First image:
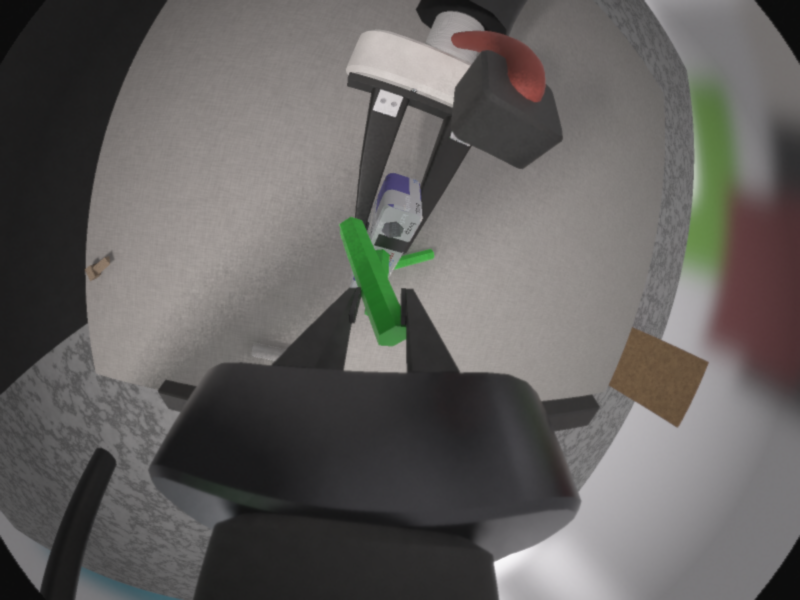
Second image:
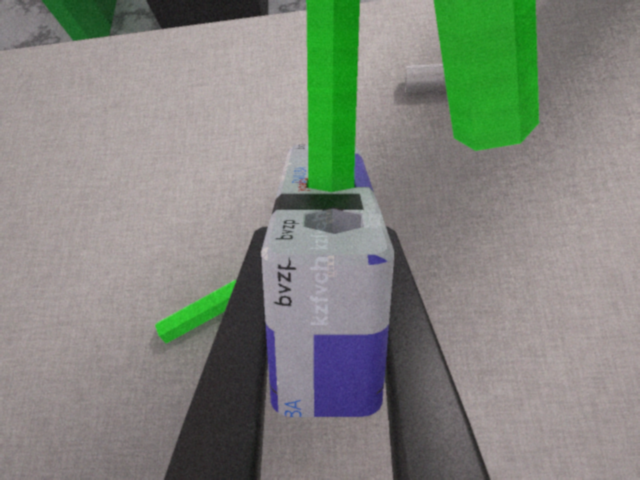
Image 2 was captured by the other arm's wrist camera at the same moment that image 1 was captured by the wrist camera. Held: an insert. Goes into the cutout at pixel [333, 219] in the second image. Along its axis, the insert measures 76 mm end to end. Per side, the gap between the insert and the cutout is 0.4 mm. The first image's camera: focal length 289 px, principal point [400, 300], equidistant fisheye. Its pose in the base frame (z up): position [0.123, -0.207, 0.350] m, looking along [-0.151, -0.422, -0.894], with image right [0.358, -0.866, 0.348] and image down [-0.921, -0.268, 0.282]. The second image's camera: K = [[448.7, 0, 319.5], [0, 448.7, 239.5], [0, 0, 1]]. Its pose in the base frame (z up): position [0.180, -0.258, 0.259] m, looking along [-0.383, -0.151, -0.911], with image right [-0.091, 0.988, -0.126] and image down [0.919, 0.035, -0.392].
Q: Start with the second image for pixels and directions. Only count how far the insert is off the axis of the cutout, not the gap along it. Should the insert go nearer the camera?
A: No
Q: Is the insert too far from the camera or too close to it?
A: Too close to the camera, by 6.7 mm.
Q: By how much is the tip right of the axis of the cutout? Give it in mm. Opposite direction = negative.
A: 31.1
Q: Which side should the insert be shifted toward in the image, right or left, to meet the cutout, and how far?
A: Left, 31.1 mm
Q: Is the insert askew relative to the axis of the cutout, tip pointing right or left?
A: Right
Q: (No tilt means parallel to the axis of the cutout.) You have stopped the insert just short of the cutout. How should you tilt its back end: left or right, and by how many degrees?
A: Right, 15°
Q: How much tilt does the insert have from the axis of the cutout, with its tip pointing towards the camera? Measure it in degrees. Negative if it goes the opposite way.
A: -14
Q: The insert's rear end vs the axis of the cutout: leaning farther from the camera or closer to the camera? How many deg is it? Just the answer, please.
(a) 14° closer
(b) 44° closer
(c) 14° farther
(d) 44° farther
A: a
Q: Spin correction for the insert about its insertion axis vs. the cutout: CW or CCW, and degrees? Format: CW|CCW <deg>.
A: CW 15
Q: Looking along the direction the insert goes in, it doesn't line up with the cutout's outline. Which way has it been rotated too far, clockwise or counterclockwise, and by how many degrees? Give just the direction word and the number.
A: counterclockwise 15
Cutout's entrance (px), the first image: [392, 230]
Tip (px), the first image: [350, 227]
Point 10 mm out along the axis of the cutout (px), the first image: [392, 240]
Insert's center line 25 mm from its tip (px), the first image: [361, 254]
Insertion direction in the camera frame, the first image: [0.01, -0.82, 0.57]
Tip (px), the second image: [495, 130]
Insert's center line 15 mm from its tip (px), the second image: [487, 48]
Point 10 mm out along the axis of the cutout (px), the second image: [334, 178]
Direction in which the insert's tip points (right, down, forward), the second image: [0.30, 0.77, 0.56]
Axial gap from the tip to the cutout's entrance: 22.9 mm
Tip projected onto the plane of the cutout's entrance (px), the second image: [476, 242]
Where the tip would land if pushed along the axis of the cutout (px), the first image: [355, 203]
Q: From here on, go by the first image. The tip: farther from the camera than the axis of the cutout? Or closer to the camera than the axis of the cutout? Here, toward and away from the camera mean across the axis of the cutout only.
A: Closer
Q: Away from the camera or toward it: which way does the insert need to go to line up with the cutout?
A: away
